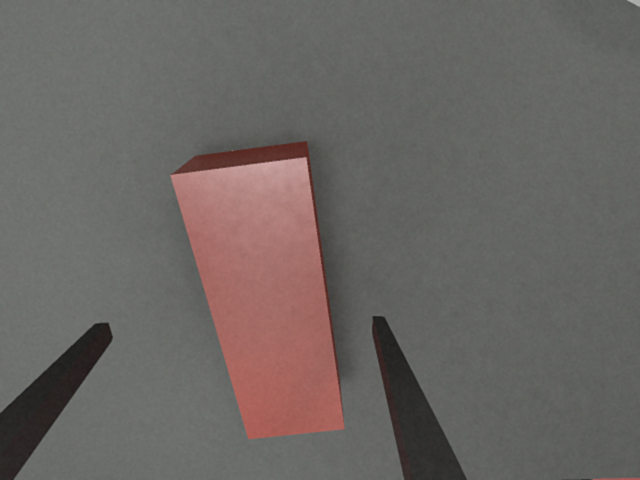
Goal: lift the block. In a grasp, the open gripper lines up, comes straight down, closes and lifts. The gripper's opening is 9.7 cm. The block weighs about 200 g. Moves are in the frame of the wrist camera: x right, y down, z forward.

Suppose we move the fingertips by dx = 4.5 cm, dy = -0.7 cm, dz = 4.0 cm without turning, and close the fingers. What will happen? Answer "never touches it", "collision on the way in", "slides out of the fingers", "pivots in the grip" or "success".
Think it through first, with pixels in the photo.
Open fingertips: [252, 296] and [455, 291]
Their height above the table: 1.4 cm
Way in: a finger hits the block at [247, 325].
Answer: collision on the way in

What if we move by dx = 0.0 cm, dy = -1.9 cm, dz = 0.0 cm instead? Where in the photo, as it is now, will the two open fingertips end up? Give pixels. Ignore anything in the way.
[110, 279] and [372, 273]

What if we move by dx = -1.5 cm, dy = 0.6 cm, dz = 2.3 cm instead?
[103, 331] and [329, 326]

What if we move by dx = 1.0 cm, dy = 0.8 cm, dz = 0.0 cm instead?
[137, 350] and [398, 344]
